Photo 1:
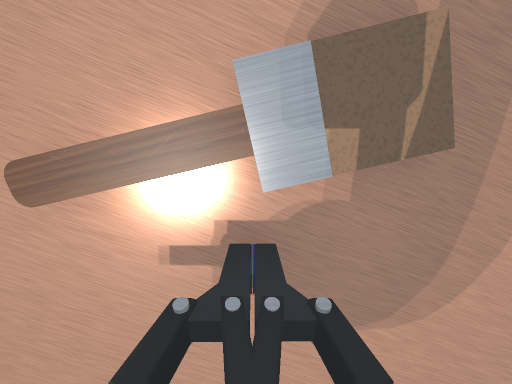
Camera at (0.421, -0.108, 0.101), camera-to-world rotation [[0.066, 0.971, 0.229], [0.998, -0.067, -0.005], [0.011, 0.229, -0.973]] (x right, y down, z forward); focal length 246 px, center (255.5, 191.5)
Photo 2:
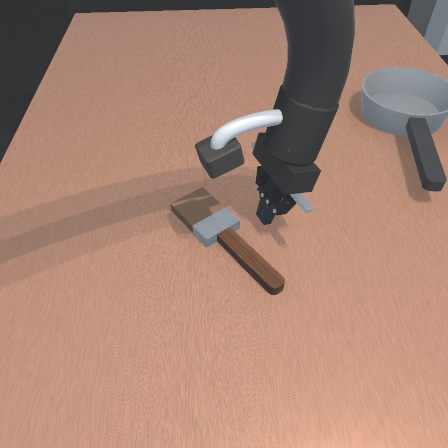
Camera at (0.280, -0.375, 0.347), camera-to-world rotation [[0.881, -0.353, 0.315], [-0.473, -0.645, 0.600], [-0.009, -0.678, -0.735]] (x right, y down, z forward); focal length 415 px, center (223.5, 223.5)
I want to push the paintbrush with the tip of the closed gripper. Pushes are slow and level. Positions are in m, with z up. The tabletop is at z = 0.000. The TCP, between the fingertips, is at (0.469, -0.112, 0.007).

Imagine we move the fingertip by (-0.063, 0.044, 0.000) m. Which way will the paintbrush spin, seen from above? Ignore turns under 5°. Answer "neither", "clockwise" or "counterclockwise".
counterclockwise

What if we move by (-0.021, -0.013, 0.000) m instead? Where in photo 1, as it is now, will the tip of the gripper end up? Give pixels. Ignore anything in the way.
(215, 205)
